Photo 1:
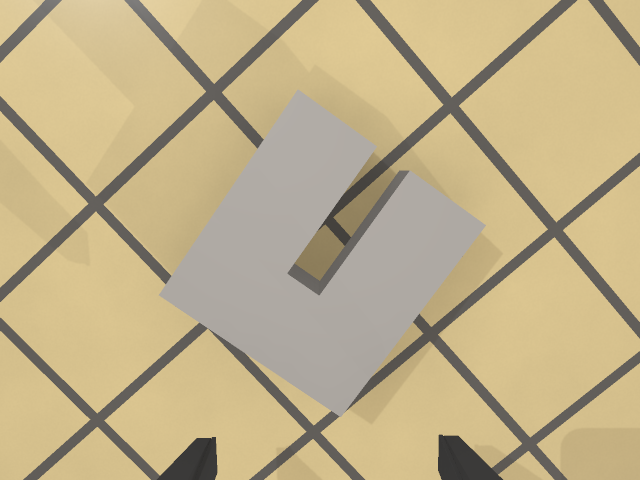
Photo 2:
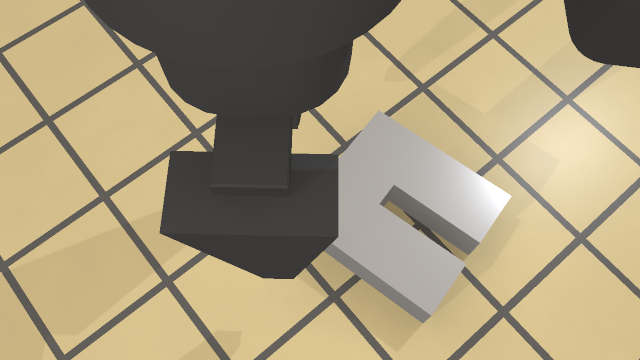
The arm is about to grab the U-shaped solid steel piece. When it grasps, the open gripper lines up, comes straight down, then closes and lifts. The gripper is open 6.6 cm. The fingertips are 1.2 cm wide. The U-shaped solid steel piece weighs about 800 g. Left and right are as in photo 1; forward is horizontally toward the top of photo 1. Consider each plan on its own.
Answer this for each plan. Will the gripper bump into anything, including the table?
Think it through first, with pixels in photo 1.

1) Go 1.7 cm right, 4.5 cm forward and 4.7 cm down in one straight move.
Path of the gripper's tip: [327, 453] to [370, 273]
Height above the table: 3.5 cm to -1.2 cm
After 3.0 cm, a finger hits the U-shaped solid steel piece at [245, 352].
Answer: Yes.

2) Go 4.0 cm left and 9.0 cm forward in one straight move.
Path of the gripper's tip: [327, 453] to [183, 148]
Height above the table: 3.5 cm to 3.5 cm
Nothing is in the way.
Answer: No.
